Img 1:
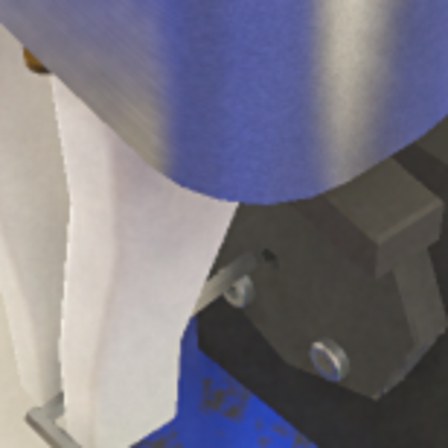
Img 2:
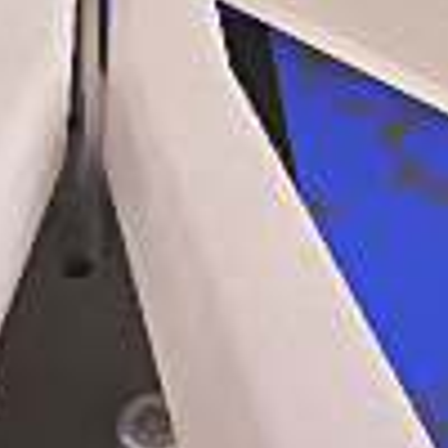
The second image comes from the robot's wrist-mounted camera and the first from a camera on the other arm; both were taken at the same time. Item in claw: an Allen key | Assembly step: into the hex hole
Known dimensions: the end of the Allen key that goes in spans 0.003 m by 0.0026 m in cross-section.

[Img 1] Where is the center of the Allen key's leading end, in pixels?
[253, 257]
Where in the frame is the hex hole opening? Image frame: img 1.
[270, 259]
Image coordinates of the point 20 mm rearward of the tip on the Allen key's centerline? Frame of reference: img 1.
[148, 337]
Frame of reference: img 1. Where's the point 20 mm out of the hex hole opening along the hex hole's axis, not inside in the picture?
[167, 332]
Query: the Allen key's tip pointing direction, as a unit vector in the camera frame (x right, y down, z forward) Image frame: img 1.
[0.75, -0.58, 0.33]
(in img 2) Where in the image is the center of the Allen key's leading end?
[95, 253]
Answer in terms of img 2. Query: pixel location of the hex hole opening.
[75, 265]
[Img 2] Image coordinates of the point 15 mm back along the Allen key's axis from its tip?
[93, 134]
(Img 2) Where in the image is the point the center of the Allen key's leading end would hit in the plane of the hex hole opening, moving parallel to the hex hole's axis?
[96, 264]
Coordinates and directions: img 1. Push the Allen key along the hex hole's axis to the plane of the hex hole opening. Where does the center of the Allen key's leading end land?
[261, 252]
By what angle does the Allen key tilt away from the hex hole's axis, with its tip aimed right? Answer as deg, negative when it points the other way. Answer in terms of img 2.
-0.9
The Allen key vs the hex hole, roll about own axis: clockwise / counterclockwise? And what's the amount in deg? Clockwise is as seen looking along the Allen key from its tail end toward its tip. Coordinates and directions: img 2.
Hard to tell from this view: probably between 15.0° clockwise and 30.0° counterclockwise. I'd look again from closer, or from another side.
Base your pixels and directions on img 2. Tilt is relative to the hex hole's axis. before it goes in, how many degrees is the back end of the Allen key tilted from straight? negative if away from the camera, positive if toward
-4.6°
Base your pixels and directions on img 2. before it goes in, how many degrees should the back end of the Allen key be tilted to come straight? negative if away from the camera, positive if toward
+4.6°
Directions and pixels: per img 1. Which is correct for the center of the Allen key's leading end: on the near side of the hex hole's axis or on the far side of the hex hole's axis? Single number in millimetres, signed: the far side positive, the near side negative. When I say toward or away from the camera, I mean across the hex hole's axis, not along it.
+1.2
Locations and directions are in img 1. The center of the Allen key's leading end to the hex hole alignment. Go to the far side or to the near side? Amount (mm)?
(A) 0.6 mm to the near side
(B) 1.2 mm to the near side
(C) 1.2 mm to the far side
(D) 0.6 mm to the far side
B
